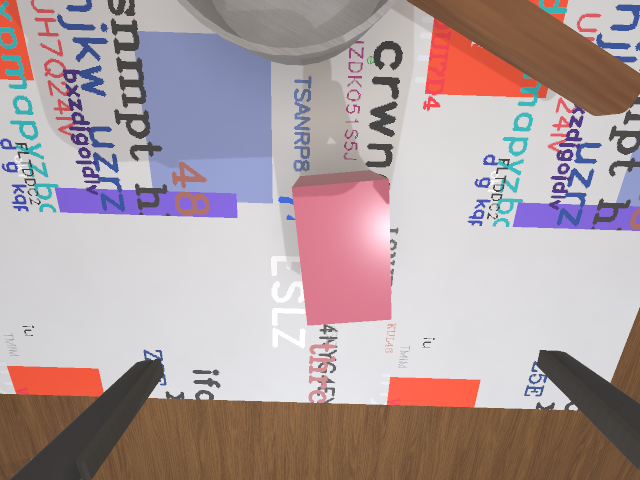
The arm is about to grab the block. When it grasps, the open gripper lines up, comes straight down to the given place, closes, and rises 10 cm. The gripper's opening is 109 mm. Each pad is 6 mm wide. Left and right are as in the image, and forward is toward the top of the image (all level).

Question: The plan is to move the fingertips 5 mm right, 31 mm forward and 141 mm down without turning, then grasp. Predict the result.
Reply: It's held firmly, and lifts cleanly.

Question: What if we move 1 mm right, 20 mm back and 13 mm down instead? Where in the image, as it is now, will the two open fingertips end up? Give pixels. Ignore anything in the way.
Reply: (194, 386) and (502, 379)

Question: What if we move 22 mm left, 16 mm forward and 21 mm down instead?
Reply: (123, 285) and (442, 276)

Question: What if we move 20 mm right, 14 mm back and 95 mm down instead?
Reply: (277, 276) and (458, 271)

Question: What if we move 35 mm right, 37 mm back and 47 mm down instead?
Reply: (296, 361) and (526, 355)

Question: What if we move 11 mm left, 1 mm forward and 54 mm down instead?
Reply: (198, 283) and (434, 276)

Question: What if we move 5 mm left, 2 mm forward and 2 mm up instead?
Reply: (143, 364) and (525, 355)

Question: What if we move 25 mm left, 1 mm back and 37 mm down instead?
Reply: (148, 305) and (414, 298)
